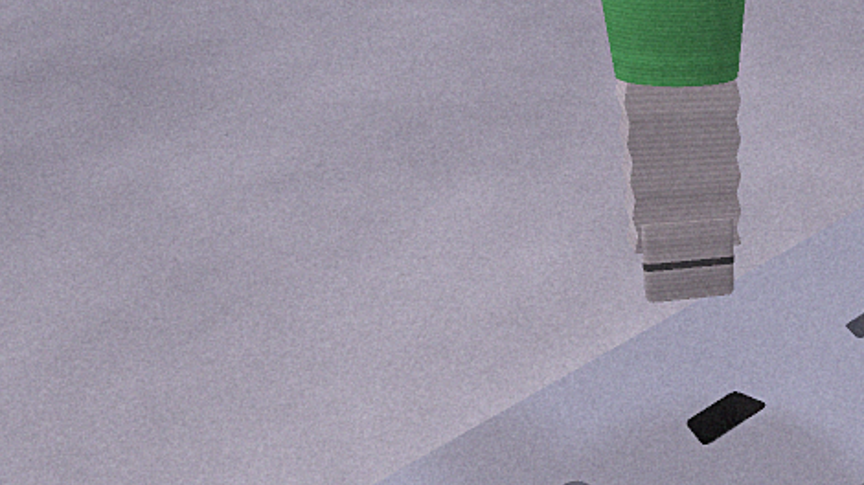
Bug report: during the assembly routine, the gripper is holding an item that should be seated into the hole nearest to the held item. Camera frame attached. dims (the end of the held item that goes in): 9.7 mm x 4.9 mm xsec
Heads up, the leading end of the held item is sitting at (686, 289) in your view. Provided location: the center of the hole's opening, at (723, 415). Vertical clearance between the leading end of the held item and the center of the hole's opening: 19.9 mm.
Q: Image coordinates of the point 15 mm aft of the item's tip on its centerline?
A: (680, 150)
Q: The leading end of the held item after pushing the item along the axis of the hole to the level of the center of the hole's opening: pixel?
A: (712, 423)
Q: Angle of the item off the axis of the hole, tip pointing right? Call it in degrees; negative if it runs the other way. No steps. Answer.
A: -8
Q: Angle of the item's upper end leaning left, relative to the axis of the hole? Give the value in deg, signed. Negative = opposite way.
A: -8
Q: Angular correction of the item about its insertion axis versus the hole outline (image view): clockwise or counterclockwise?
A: counterclockwise
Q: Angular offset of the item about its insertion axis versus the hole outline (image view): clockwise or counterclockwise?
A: clockwise
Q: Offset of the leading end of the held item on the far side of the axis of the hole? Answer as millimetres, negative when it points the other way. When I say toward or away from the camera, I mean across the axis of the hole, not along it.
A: -1.0
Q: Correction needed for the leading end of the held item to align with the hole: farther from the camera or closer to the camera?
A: Farther
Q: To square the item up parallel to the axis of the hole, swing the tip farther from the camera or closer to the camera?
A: Farther
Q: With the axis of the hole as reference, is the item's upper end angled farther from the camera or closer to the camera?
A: Farther
